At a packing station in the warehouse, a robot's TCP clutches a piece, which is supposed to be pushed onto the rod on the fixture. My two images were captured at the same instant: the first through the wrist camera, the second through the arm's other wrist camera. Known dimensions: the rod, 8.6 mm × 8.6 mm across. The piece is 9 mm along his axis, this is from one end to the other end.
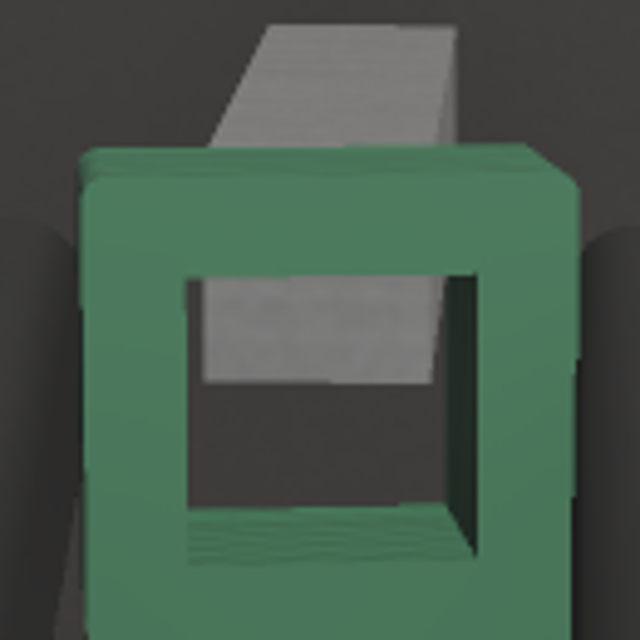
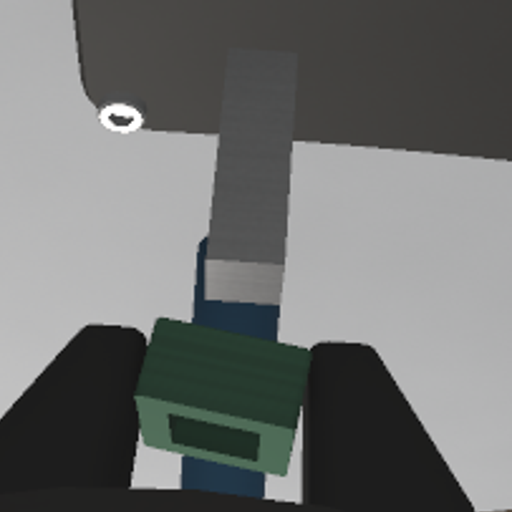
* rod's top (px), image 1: (316, 272)
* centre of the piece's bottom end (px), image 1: (310, 375)
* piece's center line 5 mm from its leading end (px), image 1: (323, 400)
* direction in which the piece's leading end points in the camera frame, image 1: [-0.15, -0.18, 0.97]
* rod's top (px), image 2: (244, 282)
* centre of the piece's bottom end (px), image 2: (233, 361)
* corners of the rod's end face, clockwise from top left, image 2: (205, 259), (285, 265), (280, 305), (205, 299)
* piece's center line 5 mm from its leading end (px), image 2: (222, 405)
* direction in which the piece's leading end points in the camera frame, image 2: [0.21, -0.91, 0.36]
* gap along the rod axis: 11 mm
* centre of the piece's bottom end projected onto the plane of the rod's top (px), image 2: (240, 276)
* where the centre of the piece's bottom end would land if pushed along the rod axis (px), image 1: (330, 302)

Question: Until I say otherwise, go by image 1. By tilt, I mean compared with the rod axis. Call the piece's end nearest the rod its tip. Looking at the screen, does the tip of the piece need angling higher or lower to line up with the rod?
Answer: Higher

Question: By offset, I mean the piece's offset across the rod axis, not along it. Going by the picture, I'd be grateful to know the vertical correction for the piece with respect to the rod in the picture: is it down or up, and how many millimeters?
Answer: Up, 1 mm

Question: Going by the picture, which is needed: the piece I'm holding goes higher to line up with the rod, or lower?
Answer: higher

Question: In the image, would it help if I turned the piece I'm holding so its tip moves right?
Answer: Yes

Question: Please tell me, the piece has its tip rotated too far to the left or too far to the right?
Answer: Too far to the left.

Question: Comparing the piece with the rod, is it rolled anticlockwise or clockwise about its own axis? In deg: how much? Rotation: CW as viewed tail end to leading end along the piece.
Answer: 0°

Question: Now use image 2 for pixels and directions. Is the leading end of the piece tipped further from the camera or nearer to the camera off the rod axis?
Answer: nearer

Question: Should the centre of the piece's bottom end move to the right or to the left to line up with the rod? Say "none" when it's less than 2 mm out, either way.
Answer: none
